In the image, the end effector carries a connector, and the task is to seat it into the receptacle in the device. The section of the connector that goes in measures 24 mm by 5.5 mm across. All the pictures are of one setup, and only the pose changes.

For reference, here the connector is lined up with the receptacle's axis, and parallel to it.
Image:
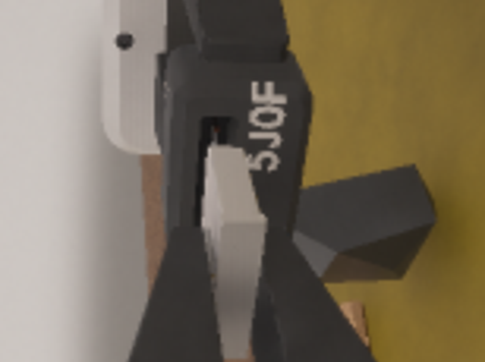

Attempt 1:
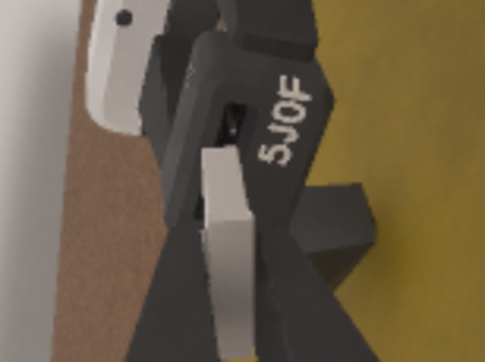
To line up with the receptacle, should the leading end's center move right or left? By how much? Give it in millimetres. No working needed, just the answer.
Right, 2.0 mm

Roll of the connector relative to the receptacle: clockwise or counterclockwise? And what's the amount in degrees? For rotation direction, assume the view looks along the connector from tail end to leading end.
Counterclockwise, 16.2°

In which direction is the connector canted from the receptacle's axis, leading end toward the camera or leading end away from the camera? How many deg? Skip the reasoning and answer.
Away, 2.3°

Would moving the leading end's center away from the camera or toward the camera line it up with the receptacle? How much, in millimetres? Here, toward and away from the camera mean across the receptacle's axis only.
Toward, 0.2 mm

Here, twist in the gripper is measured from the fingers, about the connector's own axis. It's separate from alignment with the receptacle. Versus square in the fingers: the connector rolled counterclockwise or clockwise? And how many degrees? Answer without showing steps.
Counterclockwise, 6.2°

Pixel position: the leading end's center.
[221, 211]

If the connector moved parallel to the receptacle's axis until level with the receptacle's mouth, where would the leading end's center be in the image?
[214, 168]

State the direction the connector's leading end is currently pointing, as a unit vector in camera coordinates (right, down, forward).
[0.01, -0.65, 0.76]

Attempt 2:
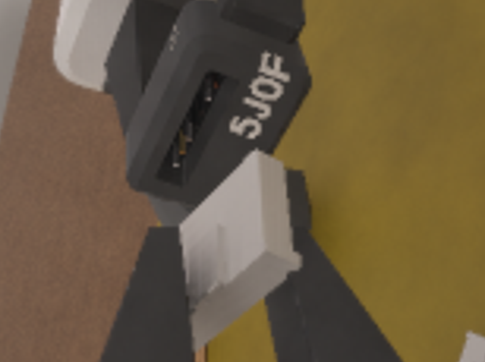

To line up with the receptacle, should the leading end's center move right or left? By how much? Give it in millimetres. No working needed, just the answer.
Left, 3.2 mm

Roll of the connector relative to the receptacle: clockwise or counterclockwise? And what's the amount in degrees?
Clockwise, 10.2°

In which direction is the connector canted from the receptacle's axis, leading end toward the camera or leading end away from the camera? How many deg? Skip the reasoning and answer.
Toward, 7.4°

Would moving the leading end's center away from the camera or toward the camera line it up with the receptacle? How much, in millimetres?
Toward, 1.2 mm

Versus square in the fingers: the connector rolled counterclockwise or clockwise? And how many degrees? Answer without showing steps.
Clockwise, 29.2°

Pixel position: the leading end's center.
[224, 200]

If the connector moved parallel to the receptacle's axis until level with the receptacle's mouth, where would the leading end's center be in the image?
[214, 134]

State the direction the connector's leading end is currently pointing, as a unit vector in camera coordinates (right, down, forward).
[0.05, -0.80, 0.60]

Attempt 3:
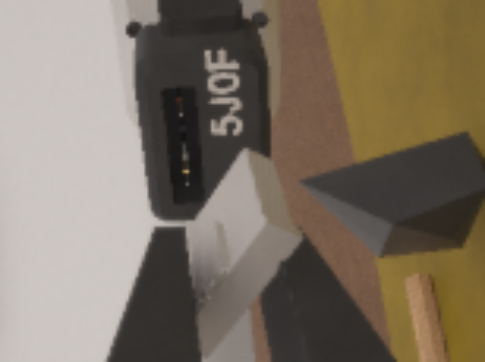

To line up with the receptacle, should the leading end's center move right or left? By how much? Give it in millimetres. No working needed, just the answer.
Left, 5.2 mm

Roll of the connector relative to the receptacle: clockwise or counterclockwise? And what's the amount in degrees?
Clockwise, 33.6°

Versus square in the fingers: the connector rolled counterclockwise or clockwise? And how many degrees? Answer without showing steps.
Clockwise, 26.3°

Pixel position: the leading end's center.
[219, 210]

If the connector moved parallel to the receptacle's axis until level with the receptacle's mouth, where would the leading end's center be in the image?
[213, 147]

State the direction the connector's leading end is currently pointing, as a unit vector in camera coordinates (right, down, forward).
[-0.02, -0.66, 0.75]

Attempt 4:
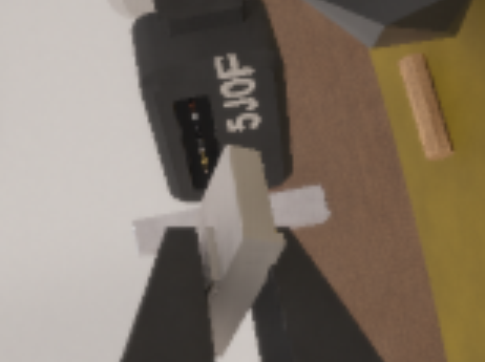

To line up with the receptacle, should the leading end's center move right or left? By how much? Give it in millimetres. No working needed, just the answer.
Left, 1.0 mm

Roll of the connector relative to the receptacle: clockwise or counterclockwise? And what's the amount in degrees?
Clockwise, 26.9°

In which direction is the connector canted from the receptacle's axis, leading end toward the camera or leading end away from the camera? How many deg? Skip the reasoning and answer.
Away, 10.5°

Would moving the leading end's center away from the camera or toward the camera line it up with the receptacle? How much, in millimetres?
Away, 1.7 mm

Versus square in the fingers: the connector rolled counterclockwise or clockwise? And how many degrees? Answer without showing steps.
Clockwise, 13.4°

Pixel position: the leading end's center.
[217, 203]

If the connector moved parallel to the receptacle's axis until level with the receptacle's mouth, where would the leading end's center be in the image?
[205, 138]

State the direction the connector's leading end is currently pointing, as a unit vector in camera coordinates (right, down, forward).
[-0.03, -0.76, 0.65]

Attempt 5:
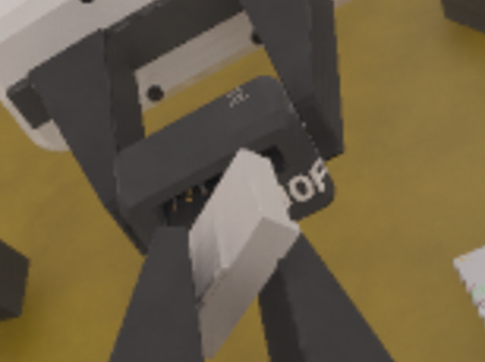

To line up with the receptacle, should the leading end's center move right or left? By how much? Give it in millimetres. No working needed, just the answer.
Right, 1.2 mm

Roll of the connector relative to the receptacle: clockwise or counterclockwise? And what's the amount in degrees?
Counterclockwise, 33.8°

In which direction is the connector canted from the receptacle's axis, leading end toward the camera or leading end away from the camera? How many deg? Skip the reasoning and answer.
Away, 1.6°

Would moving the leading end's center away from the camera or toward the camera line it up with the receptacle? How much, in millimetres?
Away, 3.6 mm

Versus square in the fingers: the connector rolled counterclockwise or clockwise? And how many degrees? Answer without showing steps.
Clockwise, 24.2°

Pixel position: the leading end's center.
[219, 212]

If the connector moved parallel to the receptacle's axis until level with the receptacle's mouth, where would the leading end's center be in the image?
[209, 173]

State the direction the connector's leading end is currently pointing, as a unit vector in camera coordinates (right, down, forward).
[-0.03, -0.63, 0.78]

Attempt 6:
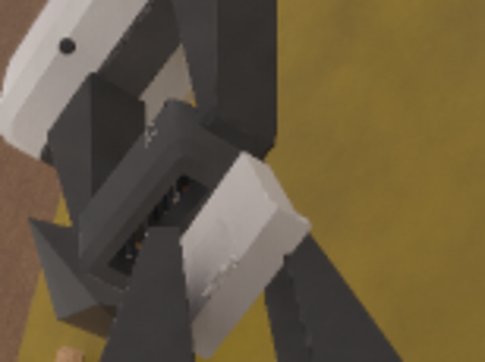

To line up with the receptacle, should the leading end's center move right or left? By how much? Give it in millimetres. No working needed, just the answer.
Left, 9.9 mm

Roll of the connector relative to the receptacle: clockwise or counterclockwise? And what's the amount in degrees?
Counterclockwise, 1.8°

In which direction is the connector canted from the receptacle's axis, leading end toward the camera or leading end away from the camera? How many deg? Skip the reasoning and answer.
Away, 6.8°

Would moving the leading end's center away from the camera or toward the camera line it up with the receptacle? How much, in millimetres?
Away, 10.7 mm

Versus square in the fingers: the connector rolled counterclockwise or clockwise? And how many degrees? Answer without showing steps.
Clockwise, 30.7°

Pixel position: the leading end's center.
[214, 217]

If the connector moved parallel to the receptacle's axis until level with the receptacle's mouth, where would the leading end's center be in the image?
[206, 172]

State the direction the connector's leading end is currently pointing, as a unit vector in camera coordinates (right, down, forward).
[-0.10, -0.55, 0.83]

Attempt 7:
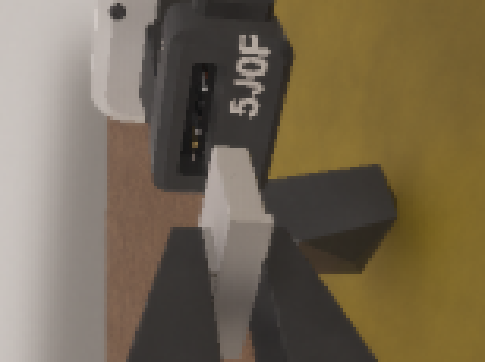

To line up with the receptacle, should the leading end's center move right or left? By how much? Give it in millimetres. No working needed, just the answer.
Left, 0.2 mm

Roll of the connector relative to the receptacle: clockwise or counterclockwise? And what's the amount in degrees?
0.0°

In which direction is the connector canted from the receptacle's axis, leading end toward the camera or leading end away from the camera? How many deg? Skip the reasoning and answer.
Toward, 0.2°

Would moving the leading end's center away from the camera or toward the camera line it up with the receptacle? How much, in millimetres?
Toward, 0.1 mm

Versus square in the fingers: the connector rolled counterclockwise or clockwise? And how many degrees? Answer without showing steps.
Clockwise, 4.5°

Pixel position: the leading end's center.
[218, 210]

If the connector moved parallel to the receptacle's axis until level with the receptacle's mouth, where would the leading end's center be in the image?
[201, 121]

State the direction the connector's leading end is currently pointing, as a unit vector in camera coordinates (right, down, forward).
[-0.03, -0.66, 0.75]
